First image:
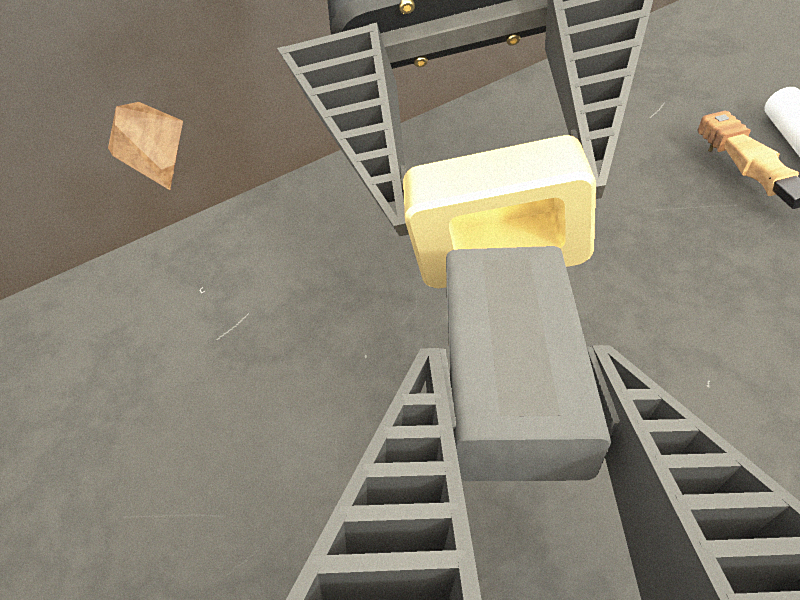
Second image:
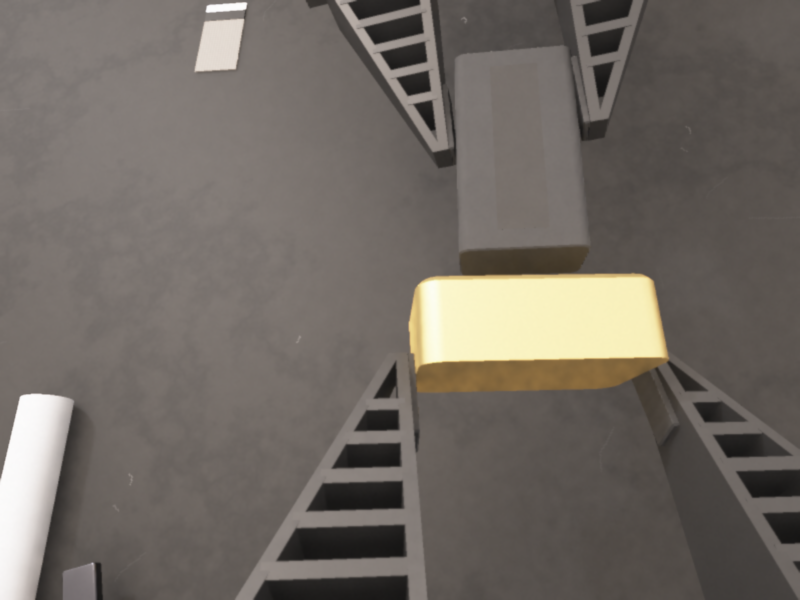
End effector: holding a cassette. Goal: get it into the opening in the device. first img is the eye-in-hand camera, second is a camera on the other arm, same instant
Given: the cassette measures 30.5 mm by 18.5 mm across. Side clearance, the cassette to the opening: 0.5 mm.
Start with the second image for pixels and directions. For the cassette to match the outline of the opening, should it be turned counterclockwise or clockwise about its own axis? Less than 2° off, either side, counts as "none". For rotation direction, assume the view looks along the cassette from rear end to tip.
counterclockwise
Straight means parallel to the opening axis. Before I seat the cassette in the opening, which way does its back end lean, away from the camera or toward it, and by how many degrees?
Toward the camera, by 2 degrees.
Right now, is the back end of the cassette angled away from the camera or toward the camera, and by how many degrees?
Toward the camera, 2 degrees
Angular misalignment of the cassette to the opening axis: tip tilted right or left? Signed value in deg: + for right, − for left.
-3
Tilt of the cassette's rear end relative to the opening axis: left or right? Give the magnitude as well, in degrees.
right, 3°
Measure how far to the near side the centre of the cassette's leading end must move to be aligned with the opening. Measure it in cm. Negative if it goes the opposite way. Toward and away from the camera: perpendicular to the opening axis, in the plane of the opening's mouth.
0.47
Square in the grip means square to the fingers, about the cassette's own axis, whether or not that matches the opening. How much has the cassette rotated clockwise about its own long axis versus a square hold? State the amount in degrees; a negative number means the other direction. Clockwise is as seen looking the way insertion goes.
-6
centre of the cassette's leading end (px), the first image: (501, 272)
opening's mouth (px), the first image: (508, 233)
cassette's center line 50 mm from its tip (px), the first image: (525, 434)
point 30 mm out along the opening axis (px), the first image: (525, 315)
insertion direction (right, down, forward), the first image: [-0.02, -0.75, 0.66]
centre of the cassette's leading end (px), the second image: (521, 262)
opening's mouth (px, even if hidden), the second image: (515, 297)
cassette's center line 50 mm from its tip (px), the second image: (511, 91)
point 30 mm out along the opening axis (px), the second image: (503, 185)
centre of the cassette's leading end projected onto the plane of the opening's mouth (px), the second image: (526, 303)
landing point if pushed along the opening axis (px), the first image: (496, 245)
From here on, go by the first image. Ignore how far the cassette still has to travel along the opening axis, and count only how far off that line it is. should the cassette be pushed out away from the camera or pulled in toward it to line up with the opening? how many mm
pulled in toward the camera, 3.7 mm
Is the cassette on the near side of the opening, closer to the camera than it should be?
No
